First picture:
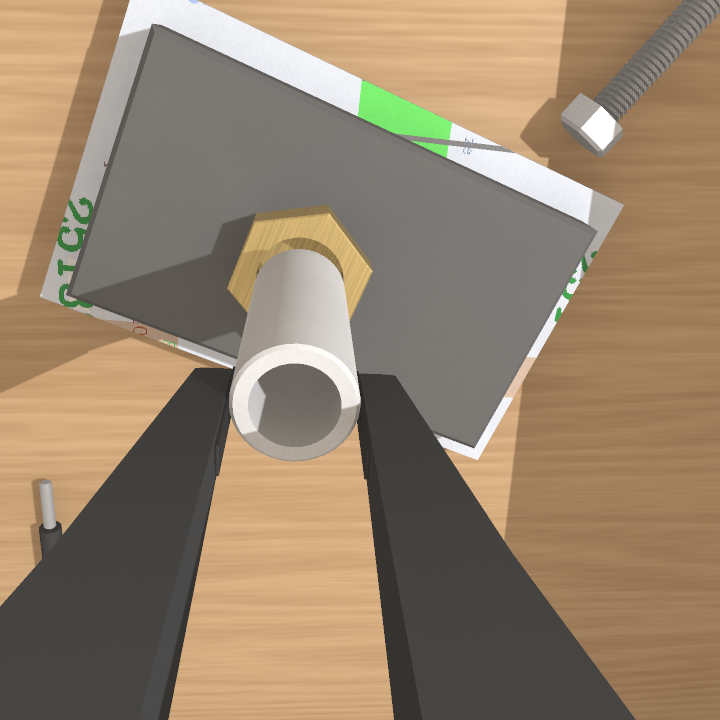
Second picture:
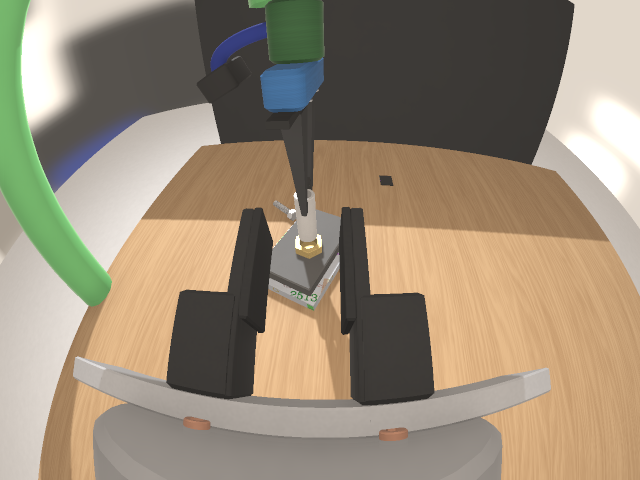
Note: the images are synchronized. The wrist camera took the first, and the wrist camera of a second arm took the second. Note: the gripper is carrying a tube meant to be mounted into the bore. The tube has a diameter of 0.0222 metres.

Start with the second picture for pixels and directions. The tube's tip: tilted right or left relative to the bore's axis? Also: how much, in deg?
0°

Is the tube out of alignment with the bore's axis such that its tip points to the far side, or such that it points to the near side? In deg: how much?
0°
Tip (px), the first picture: [299, 293]
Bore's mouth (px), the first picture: [300, 280]
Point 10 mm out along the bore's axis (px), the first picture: [299, 292]
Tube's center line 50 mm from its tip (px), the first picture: [296, 378]
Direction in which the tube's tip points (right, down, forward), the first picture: [-0.06, -0.39, 0.92]
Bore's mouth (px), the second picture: [308, 241]
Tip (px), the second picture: [307, 235]
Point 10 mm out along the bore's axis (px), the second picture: [307, 235]
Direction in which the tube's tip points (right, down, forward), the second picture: [0.02, 0.69, 0.73]
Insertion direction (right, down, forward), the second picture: [0.02, 0.69, 0.73]
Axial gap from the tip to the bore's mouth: 11 mm
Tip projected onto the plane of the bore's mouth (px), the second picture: [308, 241]
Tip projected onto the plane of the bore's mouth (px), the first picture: [299, 280]
